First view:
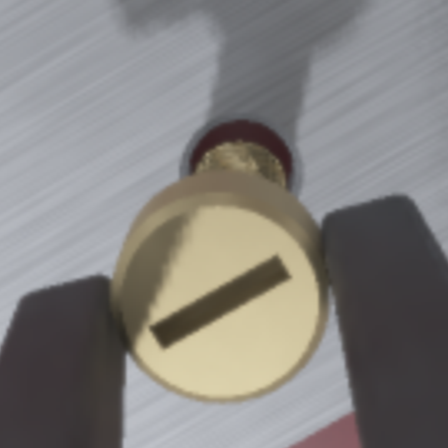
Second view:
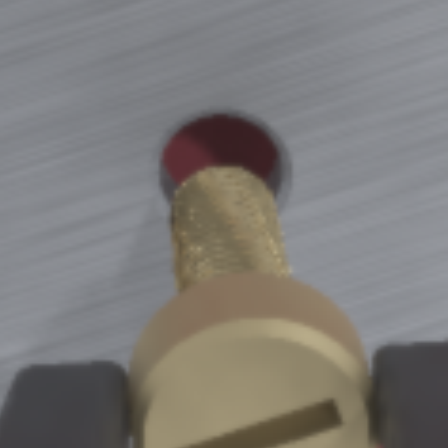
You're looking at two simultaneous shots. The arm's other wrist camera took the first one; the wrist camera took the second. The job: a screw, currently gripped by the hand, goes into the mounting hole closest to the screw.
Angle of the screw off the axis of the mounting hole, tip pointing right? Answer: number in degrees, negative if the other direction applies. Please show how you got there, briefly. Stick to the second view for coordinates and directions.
Tip at (222, 214)
30 mm back along its center line: (251, 400)
If it were straight, that would be at (230, 402)
The difference has a component of 20.7 px right
At about 16.17 px/mm, that's 20.7 / 16.17 = 1.3 mm
Its tail end leans asin(1.3 / 30) = 2° that way, so its tip points left
=> -2
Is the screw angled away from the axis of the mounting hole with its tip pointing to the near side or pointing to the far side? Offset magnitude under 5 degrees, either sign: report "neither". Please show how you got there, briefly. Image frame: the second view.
If it were straight, the screw would be seen about 23° from end-on
It's seen about 23° from end-on
Its tail end leans 23 - 23 = 0°
=> neither
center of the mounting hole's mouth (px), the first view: (241, 174)
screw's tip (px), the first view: (240, 185)
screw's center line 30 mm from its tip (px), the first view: (223, 282)
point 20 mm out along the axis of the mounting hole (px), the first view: (241, 228)
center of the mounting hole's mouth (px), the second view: (220, 176)
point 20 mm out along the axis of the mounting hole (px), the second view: (225, 286)
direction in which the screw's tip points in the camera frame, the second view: [-0.09, -0.42, 0.90]
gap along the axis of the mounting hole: 6.5 mm
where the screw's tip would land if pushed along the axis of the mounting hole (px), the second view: (221, 181)
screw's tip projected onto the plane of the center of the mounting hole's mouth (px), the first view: (240, 169)
